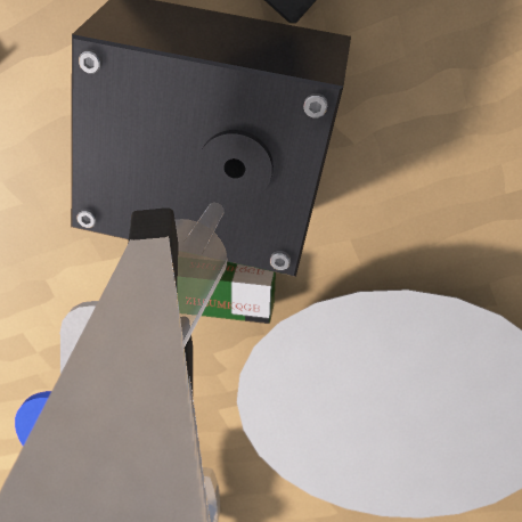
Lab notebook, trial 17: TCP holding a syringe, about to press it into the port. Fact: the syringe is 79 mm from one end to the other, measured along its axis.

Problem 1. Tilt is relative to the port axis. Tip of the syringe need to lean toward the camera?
No
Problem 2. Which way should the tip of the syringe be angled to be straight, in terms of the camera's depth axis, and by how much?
Away from the camera, 2°
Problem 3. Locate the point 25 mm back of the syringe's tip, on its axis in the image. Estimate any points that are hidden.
[181, 265]
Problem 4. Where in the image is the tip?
[216, 209]
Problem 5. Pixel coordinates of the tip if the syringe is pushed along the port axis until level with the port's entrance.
[229, 175]
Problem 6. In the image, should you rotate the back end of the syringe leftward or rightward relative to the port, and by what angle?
Rightward, 6°
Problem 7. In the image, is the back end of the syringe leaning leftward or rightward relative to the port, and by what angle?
Leftward, 6°
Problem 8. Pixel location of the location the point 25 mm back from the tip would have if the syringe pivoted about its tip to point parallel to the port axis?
[194, 267]
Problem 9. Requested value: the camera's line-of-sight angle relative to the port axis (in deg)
29°
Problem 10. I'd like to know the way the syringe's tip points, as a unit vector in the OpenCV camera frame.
[0.32, -0.58, 0.75]
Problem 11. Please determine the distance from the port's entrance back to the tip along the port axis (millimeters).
18.1 mm
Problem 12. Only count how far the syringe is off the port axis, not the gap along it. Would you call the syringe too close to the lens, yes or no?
No
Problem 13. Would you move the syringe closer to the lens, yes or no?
Yes
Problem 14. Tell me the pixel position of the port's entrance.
[234, 168]
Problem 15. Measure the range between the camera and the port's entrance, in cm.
19.5 cm
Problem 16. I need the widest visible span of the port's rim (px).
22 px
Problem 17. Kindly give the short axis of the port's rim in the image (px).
19 px
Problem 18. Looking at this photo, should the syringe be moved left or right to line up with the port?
It should be moved right.
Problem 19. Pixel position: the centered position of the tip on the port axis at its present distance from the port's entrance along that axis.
[221, 202]
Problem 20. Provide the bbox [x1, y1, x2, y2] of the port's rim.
[223, 158, 245, 178]
